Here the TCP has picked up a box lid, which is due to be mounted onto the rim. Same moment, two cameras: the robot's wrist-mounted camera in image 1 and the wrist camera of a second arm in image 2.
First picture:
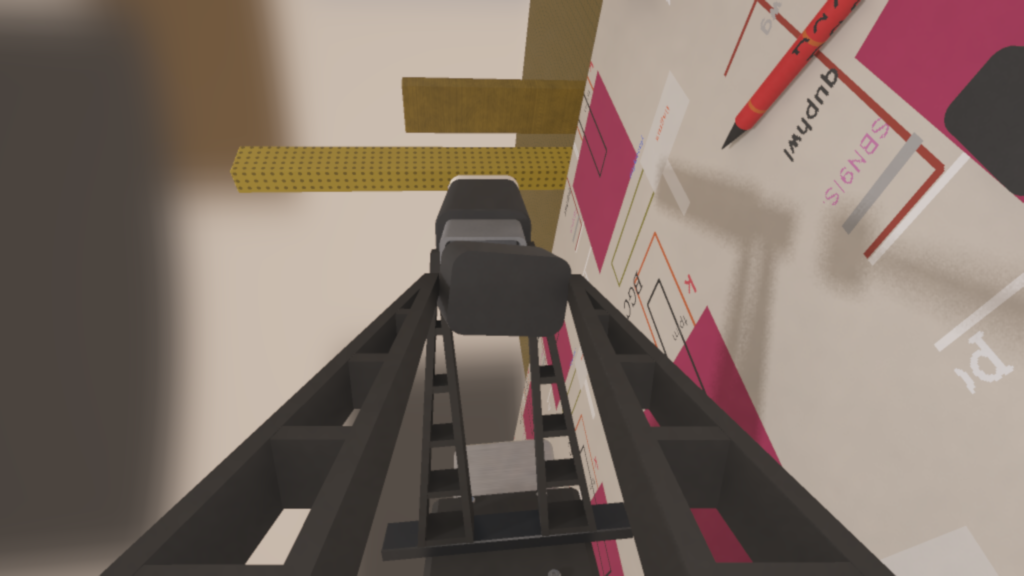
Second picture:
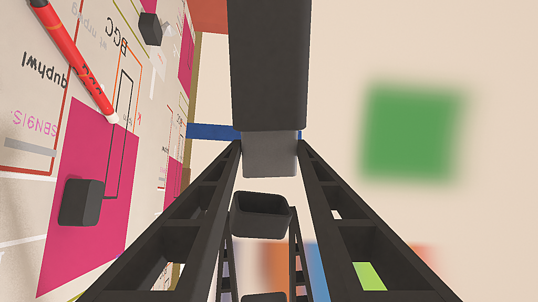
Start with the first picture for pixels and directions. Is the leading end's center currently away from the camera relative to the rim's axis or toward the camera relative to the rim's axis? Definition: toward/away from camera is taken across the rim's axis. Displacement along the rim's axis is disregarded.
toward

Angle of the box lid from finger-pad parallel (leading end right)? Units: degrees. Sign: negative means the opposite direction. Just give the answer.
-17

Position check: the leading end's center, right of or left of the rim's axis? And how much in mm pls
right, 3 mm

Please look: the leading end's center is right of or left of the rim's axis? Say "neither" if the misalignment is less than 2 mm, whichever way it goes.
right

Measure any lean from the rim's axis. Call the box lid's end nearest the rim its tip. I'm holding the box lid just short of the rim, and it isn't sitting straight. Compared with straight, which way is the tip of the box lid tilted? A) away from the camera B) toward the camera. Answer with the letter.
A

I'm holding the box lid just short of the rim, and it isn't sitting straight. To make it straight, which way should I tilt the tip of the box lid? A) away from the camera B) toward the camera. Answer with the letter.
B

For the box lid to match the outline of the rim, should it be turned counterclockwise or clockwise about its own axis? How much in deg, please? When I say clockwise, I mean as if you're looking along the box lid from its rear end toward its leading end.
counterclockwise, 8°

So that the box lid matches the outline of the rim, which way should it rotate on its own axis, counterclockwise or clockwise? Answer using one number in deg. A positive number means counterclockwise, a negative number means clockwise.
8

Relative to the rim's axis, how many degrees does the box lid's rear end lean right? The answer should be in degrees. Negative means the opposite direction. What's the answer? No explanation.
15

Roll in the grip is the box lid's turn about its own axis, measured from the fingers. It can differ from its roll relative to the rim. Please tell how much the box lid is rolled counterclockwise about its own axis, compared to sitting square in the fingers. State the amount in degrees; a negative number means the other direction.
-7
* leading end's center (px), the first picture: [494, 281]
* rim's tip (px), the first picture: [483, 263]
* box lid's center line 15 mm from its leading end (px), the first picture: [510, 295]
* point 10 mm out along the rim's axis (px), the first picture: [483, 273]
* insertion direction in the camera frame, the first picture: [-0.05, -0.35, 0.94]
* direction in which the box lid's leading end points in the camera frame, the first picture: [-0.30, -0.25, 0.92]
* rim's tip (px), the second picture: [268, 170]
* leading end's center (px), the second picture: [262, 203]
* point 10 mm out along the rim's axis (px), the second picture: [268, 187]
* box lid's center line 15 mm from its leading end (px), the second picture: [256, 224]
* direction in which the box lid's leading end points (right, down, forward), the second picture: [0.25, -0.89, -0.38]
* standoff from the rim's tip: 20 mm
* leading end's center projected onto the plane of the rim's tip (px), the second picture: [262, 169]
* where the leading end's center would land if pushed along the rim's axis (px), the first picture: [493, 260]
